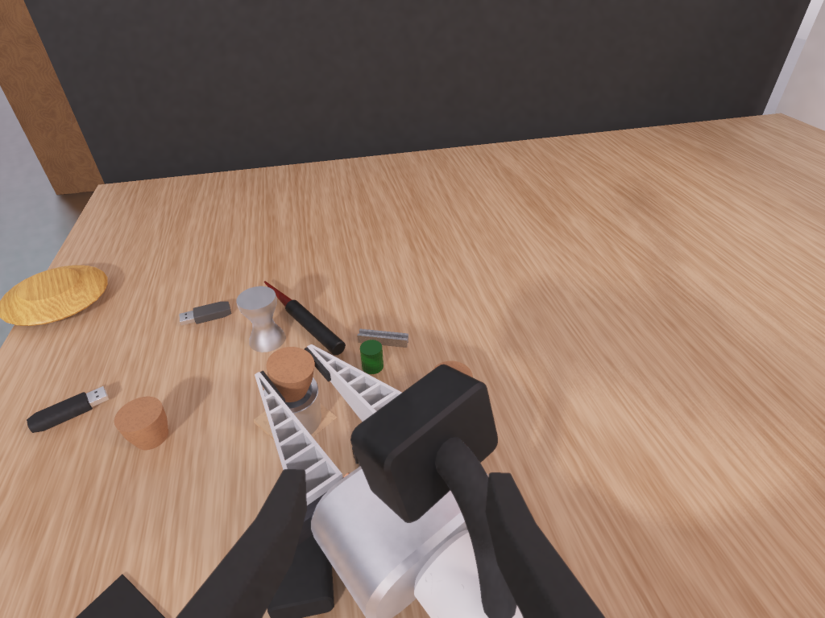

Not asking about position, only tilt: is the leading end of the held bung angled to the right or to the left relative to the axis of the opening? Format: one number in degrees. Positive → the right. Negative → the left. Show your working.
Leading end at (290, 388)
20 mm back along its center line: (290, 369)
If it were straight, that would be at (287, 369)
The difference has a component of 3.3 px to the right
At about 1.63 px/mm, that's 3.3 / 1.63 = 2.0 mm
Its rear end leans asin(2.0 / 20) = 6° that way, so its leading end points to the left
=> -6
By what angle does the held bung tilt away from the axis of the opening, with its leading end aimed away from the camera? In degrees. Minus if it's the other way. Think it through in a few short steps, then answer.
If it were straight, the held bung would be seen about 39° from end-on
It's seen about 37° from end-on
Its rear end leans 39 - 37 = 2° nearer to the camera, so its leading end points further from the camera
=> +2
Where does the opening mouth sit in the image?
(290, 391)
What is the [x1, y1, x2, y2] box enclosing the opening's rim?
[269, 374, 312, 408]
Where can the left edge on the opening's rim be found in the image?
(269, 395)
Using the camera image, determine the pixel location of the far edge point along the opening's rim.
(288, 375)
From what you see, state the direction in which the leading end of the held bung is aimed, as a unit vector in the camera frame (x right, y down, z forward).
[-0.17, 0.72, 0.68]
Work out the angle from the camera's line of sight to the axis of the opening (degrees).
38°
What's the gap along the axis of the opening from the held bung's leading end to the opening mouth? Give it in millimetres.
2.4 mm
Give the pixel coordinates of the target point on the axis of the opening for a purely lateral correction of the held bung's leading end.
(290, 388)
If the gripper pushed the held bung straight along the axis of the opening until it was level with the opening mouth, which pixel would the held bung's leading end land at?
(291, 391)
